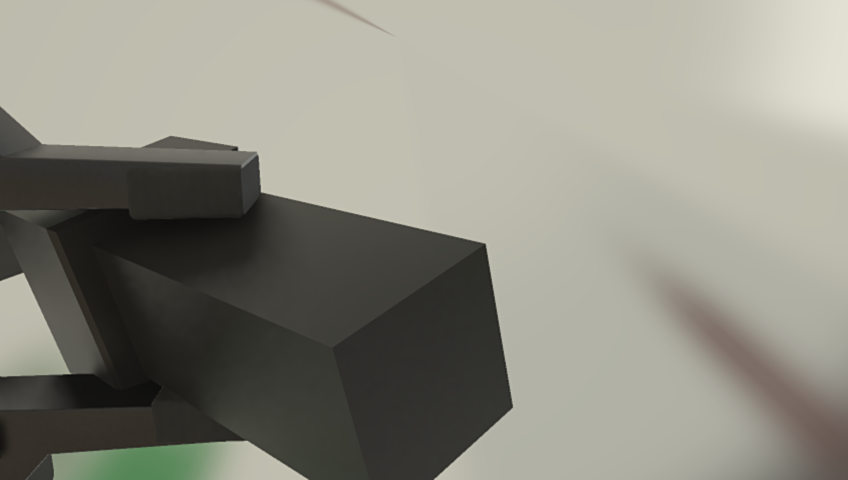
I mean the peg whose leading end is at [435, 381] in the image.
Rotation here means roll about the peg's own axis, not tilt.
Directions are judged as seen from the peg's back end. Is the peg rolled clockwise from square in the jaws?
Yes
